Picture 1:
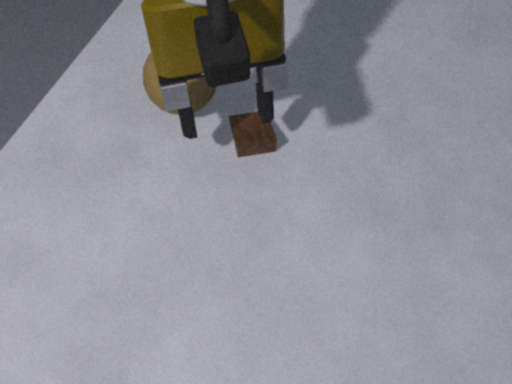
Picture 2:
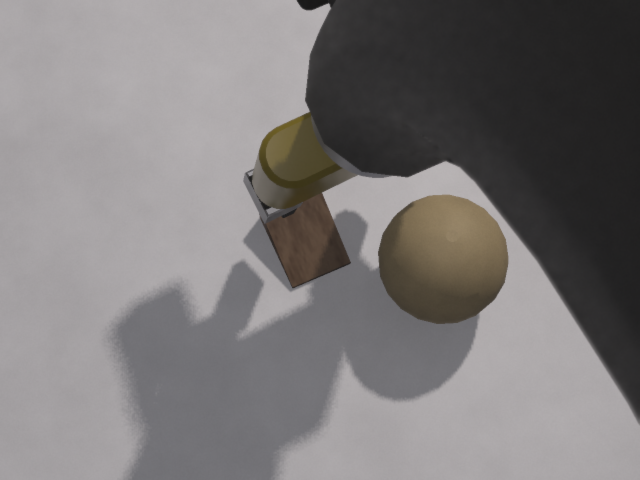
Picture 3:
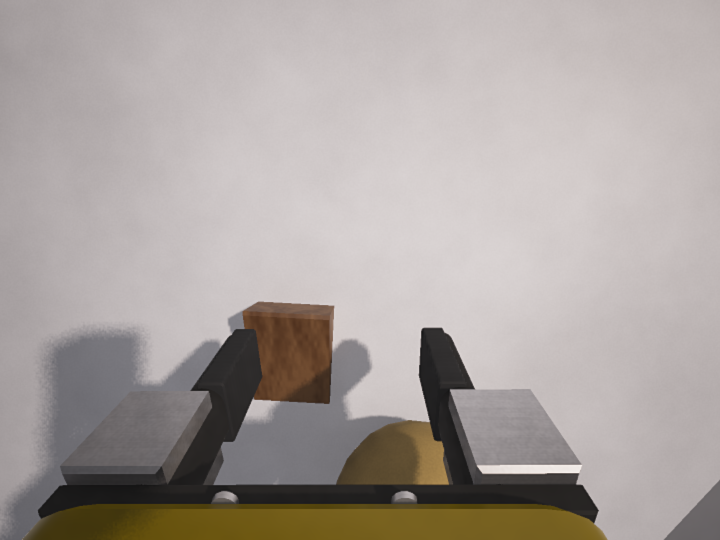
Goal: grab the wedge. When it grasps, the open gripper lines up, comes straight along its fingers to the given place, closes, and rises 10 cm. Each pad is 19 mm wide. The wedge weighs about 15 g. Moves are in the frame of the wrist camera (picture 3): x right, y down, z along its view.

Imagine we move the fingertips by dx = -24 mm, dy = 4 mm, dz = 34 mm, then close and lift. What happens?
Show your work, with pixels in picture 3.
Open fingertips: (230, 344) and (356, 343)
Their height above the table: 10 mm
Way in: clear.
The fingers overlap it by 6 mm from their tips.
Width at the pads: 39 mm
Once gripped, the pads press on it head-on.
Weight: about 15 g
Center of mass: (291, 344)
The pads can hold that.
Answer: It's held firmly, and lifts cleanly.
